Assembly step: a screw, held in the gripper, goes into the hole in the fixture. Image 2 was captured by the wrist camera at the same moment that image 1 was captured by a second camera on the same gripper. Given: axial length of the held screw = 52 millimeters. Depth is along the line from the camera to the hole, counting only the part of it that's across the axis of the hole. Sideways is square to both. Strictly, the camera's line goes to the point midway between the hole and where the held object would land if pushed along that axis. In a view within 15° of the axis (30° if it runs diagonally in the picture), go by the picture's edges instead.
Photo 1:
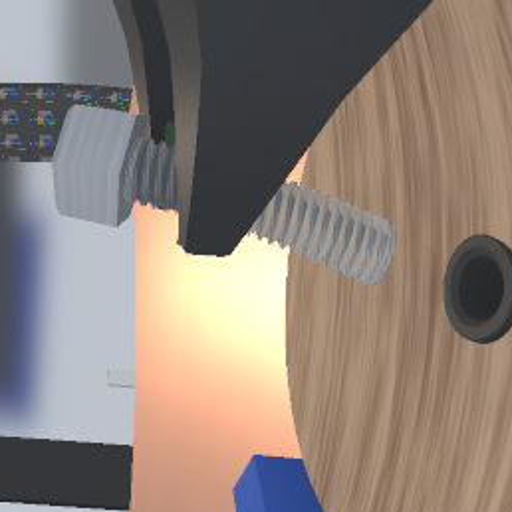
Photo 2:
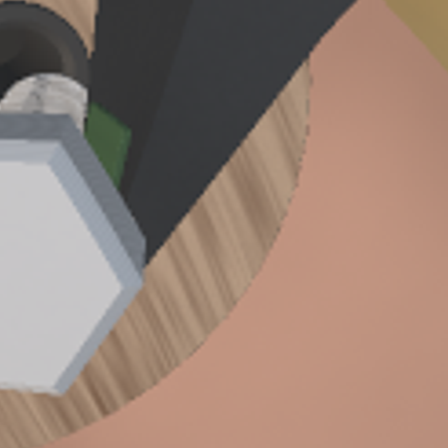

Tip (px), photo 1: [381, 254]
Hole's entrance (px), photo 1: [476, 286]
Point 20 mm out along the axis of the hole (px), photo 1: [397, 256]
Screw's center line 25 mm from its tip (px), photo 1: [237, 197]
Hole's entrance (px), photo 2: [21, 70]
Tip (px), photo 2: [52, 119]
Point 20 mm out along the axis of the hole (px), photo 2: [53, 107]
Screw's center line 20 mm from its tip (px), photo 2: [34, 159]
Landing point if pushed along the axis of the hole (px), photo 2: [17, 74]
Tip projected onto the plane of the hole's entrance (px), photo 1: [472, 287]
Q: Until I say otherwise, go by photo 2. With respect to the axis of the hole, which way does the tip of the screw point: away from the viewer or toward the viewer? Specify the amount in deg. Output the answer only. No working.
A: 14° away
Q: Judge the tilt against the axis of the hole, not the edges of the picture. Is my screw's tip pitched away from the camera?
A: Yes.
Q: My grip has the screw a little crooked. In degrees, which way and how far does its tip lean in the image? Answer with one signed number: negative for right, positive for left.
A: -11°
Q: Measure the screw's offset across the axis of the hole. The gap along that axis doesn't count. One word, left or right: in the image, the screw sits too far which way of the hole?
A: left
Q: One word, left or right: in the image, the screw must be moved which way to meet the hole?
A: right
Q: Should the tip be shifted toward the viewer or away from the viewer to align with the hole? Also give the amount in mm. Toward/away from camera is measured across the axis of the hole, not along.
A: 0.1 mm toward
